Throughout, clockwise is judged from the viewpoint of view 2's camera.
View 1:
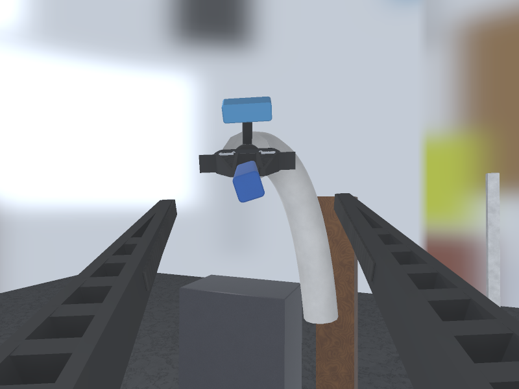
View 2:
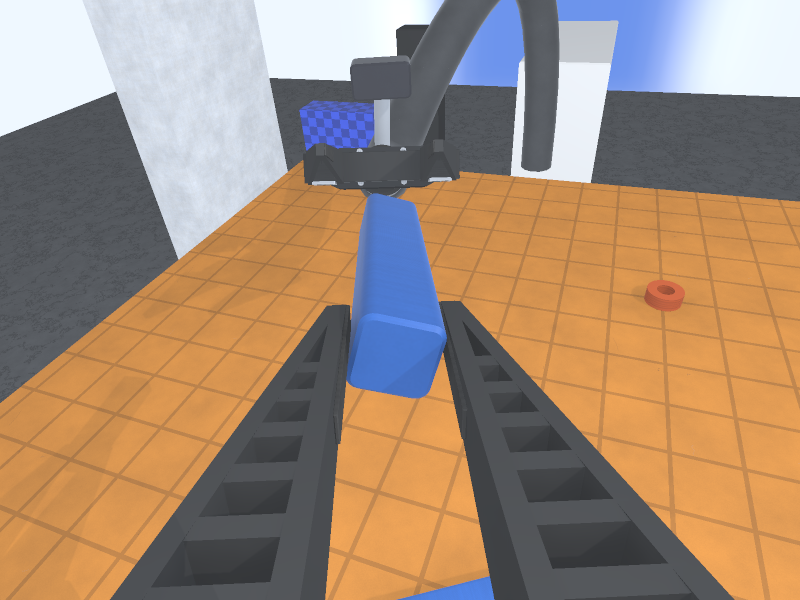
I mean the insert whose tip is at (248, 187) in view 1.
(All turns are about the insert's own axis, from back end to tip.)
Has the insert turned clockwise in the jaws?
Yes

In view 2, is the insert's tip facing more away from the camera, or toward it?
Away

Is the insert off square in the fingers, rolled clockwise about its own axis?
Yes
